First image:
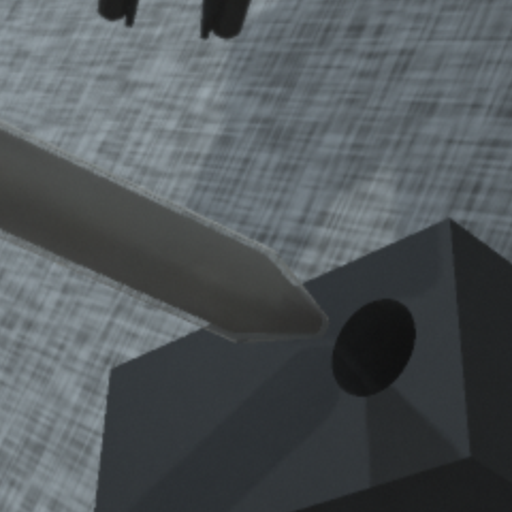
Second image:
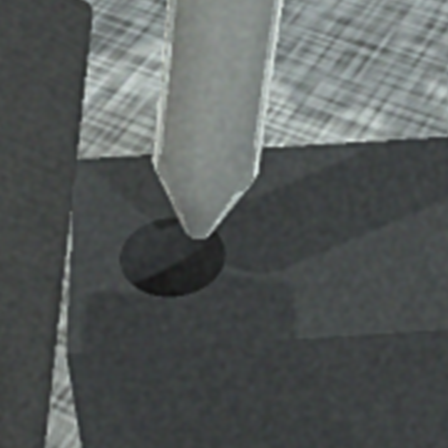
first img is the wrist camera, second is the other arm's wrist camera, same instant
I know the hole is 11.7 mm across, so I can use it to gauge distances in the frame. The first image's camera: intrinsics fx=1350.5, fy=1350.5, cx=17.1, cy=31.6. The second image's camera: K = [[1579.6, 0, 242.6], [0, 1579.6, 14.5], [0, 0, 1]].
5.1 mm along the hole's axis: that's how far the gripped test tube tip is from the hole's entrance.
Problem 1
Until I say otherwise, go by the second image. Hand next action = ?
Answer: Swing the gripped test tube's tail end 8° to the left, pivoting on its tip. Move the gripped test tube 3.0 mm to the left and 1.3 mm away from the viewer. Then slide it straight in.
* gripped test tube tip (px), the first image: [320, 326]
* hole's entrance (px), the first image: [372, 346]
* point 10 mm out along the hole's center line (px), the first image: [312, 307]
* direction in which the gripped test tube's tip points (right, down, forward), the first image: [0.84, 0.43, 0.33]
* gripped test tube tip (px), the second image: [197, 230]
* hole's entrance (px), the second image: [172, 256]
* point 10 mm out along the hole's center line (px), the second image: [166, 192]
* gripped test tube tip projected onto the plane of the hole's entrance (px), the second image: [200, 262]
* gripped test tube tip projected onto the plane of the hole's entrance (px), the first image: [351, 346]
